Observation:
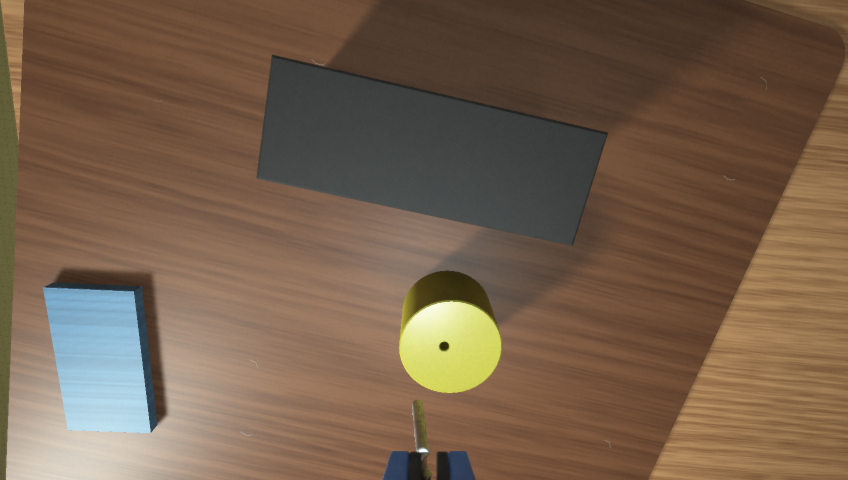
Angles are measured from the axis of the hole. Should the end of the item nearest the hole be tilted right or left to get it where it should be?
right
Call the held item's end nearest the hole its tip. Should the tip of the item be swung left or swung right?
It should be swung right.
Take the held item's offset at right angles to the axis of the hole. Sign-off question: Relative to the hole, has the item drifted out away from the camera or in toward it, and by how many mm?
Out away from the camera, 2 mm
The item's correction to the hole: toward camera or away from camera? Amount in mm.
Toward camera, 2 mm.
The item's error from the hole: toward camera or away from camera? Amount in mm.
Away from camera, 2 mm.
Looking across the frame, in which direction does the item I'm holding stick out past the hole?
To the left.
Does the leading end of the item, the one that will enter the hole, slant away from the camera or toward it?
away
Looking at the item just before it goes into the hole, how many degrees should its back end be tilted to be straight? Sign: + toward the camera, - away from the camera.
-7°
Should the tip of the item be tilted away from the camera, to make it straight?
No
